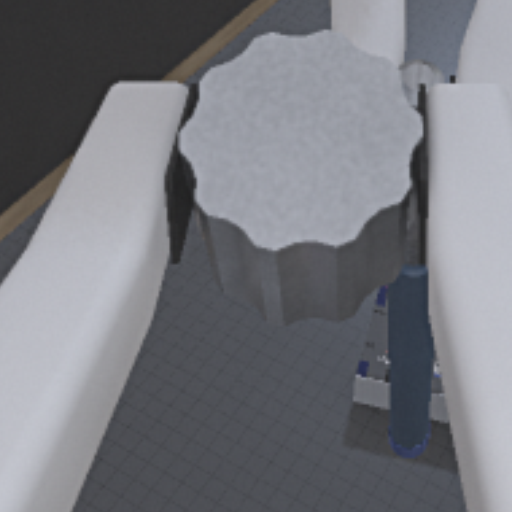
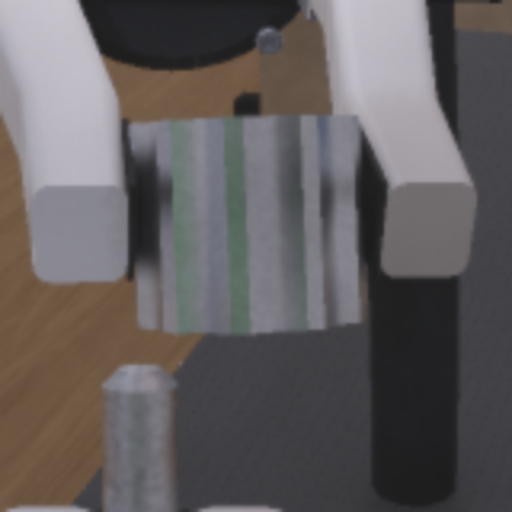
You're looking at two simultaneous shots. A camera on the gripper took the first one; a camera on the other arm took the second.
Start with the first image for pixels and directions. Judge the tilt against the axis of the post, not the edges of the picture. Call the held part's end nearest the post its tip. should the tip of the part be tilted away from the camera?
no
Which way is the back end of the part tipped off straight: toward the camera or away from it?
The back end is tipped toward the camera.
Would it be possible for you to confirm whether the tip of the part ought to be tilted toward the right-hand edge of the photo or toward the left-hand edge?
It ought to be tilted toward the right-hand edge.
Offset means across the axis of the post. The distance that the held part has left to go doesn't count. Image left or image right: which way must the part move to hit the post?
Image right
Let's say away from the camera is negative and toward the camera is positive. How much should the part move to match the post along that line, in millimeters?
-18.9 mm
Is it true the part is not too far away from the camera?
Yes
